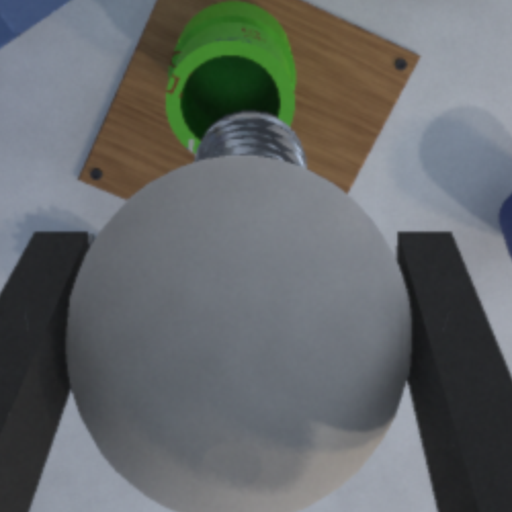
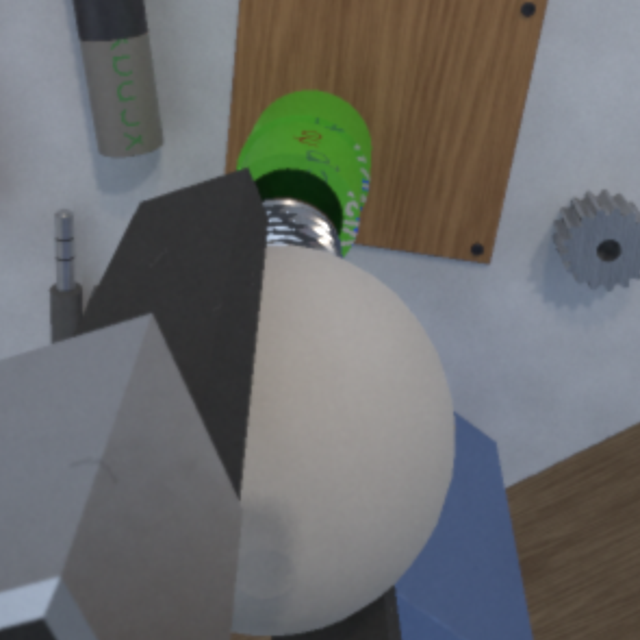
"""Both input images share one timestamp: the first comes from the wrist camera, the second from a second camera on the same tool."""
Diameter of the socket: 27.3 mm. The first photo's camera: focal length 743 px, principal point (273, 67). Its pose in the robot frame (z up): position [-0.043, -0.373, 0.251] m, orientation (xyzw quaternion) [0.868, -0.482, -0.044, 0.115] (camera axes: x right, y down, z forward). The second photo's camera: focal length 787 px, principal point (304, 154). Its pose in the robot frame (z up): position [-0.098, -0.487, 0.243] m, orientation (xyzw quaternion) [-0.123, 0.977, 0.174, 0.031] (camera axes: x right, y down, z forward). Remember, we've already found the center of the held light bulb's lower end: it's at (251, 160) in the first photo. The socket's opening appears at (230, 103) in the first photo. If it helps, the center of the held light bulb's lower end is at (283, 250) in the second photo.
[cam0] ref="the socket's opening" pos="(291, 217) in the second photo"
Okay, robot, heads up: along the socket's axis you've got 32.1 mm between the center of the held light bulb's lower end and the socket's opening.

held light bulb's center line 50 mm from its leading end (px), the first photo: (242, 294)
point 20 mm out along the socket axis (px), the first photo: (228, 127)
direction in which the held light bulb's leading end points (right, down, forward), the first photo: [0.00, -0.33, 0.94]
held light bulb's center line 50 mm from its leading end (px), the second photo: (274, 392)
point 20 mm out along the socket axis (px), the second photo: (281, 251)
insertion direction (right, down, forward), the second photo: [0.10, -0.33, 0.94]
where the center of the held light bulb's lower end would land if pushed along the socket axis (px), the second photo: (299, 194)
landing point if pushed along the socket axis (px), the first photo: (250, 117)

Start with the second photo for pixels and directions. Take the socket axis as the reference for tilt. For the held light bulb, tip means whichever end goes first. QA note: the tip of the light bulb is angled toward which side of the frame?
Left

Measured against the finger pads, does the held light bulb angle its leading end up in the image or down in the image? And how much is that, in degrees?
0.0°

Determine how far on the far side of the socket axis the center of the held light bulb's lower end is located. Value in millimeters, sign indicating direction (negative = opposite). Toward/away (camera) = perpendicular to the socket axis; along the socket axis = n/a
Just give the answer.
-6.8

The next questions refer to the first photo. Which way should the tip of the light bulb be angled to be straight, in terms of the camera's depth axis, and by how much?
Away from the camera, 5.6°
